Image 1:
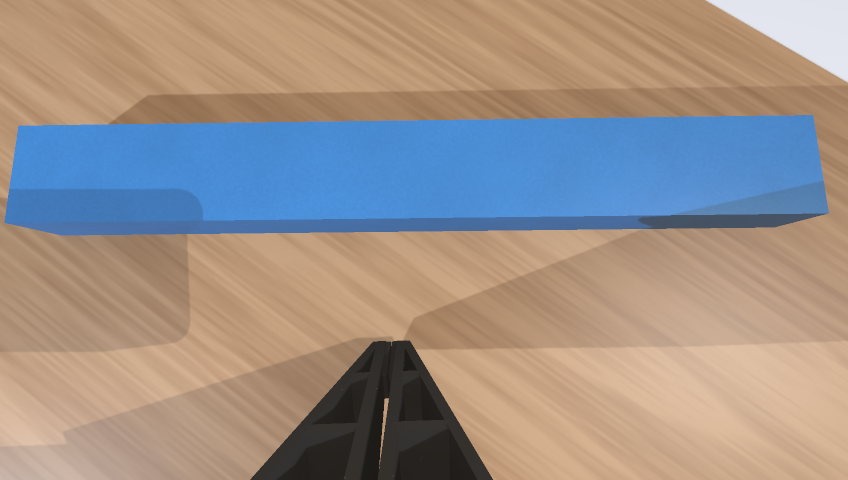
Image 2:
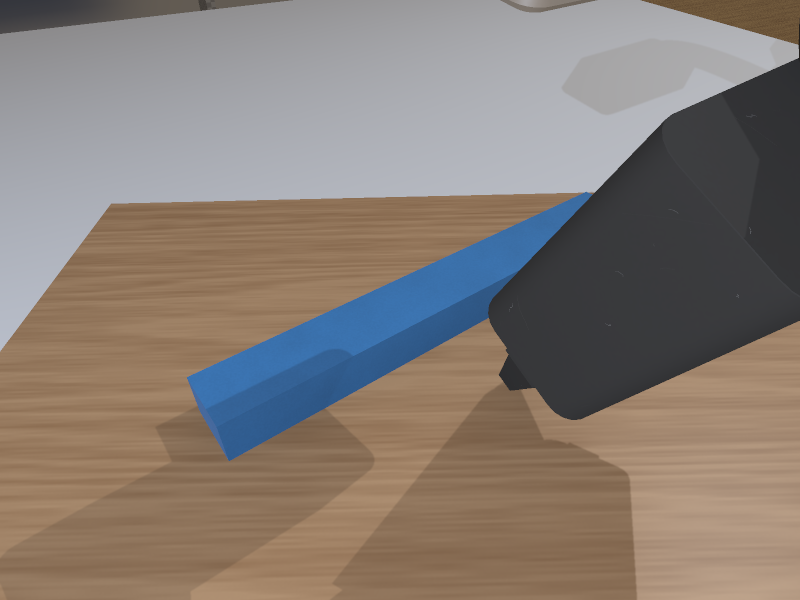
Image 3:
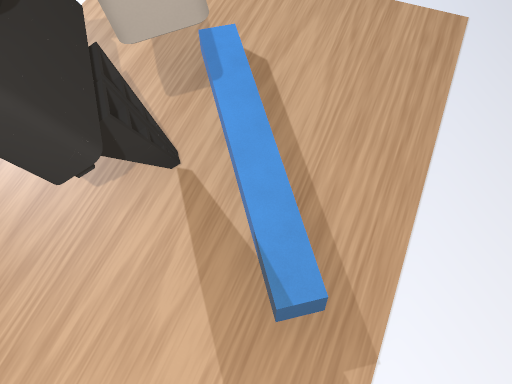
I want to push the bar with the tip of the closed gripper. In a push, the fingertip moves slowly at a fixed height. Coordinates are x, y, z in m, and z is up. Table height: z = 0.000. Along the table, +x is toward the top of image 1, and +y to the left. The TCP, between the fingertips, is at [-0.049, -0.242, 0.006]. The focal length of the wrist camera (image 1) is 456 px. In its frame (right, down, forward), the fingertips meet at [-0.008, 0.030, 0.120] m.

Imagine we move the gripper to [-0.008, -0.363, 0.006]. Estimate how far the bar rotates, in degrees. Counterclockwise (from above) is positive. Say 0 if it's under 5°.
0

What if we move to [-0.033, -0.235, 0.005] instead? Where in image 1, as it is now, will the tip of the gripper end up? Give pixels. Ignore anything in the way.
[367, 291]

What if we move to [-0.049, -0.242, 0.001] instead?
[393, 350]

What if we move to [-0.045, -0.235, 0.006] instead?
[367, 336]

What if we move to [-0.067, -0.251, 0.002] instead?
[425, 420]
